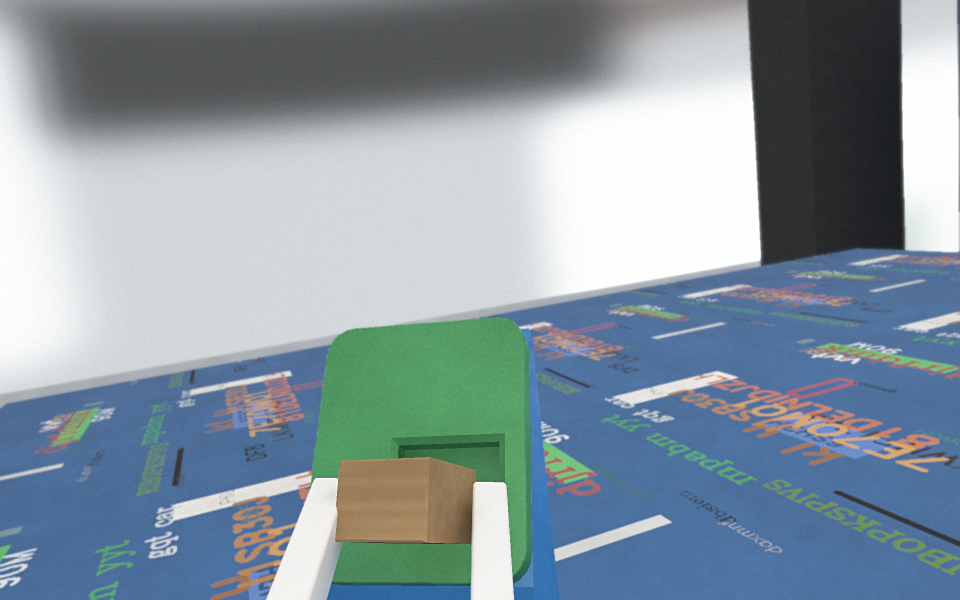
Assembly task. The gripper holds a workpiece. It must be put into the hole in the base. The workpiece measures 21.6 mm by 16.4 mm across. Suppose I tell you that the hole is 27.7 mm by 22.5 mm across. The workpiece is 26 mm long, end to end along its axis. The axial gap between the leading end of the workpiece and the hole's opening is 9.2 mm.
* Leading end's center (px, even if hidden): (434, 507)
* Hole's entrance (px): (444, 485)
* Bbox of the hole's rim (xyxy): [389, 439, 498, 532]
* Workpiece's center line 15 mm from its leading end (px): (404, 503)
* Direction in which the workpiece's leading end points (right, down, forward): [0.38, 0.33, 0.87]
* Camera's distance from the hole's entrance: 17.7 cm
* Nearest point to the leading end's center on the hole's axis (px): (434, 478)
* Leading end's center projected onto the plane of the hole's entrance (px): (444, 513)
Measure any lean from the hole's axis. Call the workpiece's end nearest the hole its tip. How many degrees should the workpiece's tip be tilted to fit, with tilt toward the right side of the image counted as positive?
-10°
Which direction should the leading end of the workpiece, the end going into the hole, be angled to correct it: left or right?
left
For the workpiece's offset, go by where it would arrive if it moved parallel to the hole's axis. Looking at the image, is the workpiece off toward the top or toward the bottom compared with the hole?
It's off toward the bottom of the image.
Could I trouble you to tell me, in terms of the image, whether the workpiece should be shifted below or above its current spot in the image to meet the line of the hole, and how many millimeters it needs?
Above, 6.8 mm
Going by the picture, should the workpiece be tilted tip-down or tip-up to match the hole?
tip-down
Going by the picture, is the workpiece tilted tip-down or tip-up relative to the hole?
tip-up
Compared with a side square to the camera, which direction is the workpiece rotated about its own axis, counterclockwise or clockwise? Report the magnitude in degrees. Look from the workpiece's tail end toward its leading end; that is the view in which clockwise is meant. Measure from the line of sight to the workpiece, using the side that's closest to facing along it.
7° counterclockwise
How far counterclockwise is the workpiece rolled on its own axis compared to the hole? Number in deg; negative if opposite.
-1
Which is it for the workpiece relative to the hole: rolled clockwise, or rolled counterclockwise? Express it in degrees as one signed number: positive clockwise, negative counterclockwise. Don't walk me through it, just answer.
+1
